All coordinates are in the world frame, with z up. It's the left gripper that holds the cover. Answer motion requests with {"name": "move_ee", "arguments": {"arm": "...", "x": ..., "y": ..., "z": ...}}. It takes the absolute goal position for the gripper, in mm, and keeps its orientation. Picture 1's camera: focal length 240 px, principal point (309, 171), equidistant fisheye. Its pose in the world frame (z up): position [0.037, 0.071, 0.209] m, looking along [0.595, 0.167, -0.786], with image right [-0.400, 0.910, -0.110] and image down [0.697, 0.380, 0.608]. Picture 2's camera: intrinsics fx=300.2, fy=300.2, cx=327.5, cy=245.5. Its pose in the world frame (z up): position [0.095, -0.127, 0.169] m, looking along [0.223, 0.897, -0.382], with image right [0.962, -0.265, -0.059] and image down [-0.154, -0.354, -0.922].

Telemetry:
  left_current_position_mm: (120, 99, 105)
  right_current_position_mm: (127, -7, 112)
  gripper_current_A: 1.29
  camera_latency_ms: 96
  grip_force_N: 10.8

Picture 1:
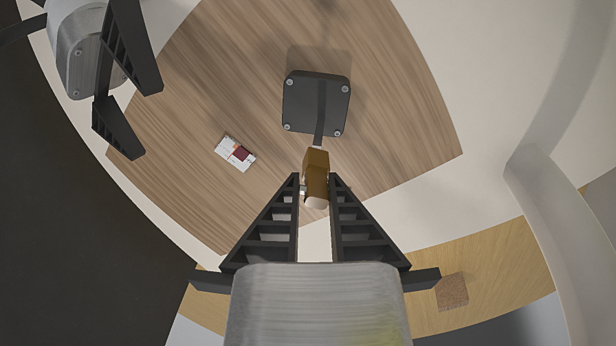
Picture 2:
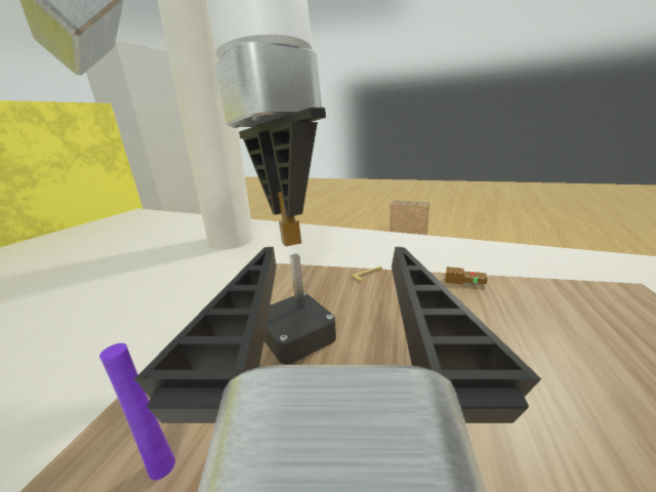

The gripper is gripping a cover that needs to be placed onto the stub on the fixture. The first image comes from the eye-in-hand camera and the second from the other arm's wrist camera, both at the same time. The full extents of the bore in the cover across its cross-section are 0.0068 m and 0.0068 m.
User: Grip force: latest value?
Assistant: 10.8 N
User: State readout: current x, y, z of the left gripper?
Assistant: (120, 99, 105)
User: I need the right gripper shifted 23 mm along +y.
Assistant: {"name": "move_ee", "arguments": {"arm": "right", "x": 127, "y": 16, "z": 112}}
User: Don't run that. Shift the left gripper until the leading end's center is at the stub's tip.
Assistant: {"name": "move_ee", "arguments": {"arm": "left", "x": 121, "y": 99, "z": 94}}
